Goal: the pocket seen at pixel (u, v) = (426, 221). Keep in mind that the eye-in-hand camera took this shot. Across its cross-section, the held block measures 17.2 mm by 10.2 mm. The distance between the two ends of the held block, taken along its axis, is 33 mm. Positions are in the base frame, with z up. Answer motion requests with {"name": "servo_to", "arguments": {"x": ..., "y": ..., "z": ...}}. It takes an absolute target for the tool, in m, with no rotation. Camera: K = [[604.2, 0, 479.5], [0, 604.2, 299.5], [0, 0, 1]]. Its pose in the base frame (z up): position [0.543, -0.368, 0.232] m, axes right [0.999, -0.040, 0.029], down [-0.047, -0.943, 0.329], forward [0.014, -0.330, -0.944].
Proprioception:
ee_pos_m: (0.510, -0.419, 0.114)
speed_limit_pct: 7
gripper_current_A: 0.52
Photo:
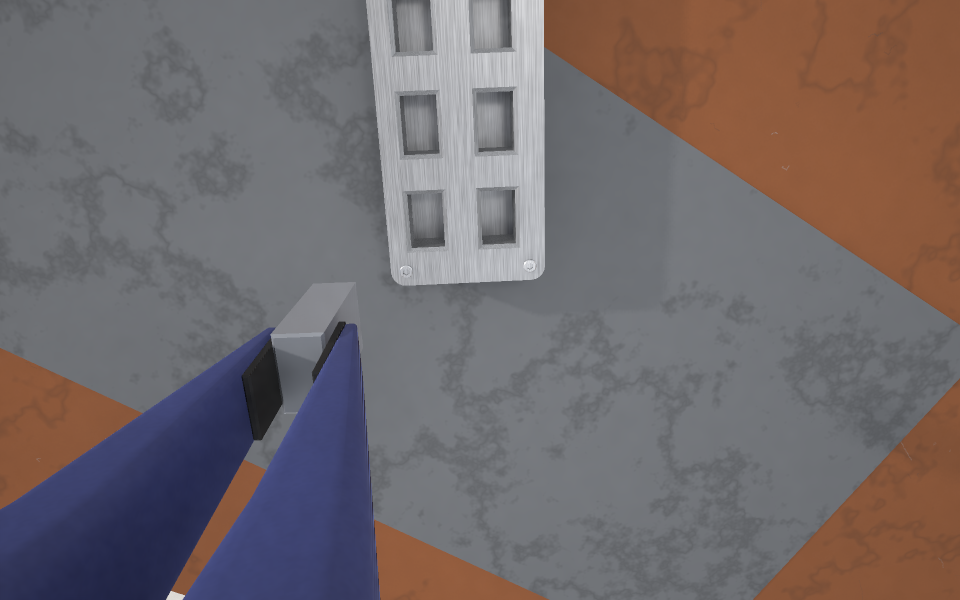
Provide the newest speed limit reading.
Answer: 7%

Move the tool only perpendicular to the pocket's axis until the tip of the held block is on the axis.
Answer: {"name": "servo_to", "arguments": {"x": 0.528, "y": -0.411, "z": 0.114}}

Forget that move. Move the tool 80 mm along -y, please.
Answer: {"name": "servo_to", "arguments": {"x": 0.510, "y": -0.499, "z": 0.114}}
